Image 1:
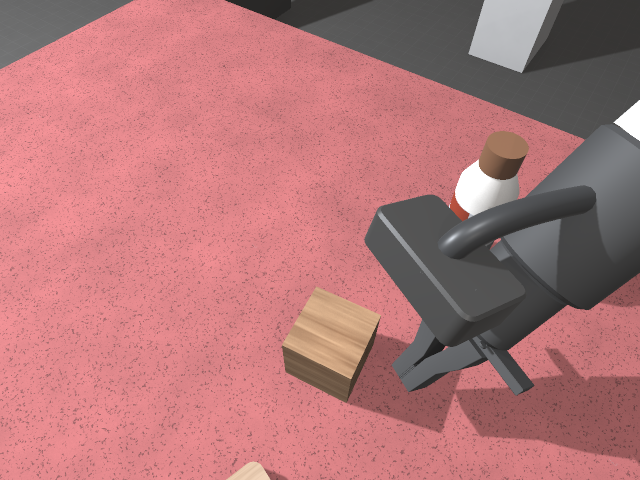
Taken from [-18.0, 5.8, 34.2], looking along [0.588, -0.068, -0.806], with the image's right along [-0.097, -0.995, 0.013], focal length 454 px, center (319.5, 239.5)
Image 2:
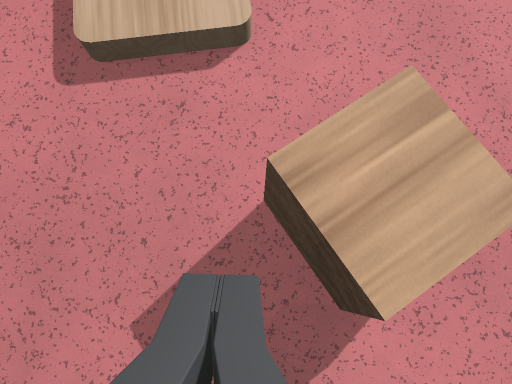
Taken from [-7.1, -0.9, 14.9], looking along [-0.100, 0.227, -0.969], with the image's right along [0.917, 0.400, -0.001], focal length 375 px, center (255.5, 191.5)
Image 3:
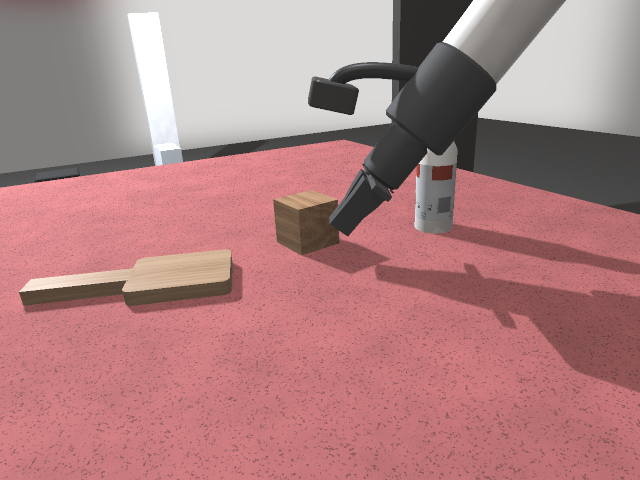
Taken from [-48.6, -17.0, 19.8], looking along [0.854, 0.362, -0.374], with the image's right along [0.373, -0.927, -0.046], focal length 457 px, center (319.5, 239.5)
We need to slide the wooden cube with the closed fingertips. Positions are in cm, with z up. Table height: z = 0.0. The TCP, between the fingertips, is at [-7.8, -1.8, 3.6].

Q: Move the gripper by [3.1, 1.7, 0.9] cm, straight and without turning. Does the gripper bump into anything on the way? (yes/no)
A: yes

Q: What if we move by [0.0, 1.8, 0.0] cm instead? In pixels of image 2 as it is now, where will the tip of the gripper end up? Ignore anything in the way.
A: [246, 249]

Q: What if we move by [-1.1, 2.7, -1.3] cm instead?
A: [229, 216]
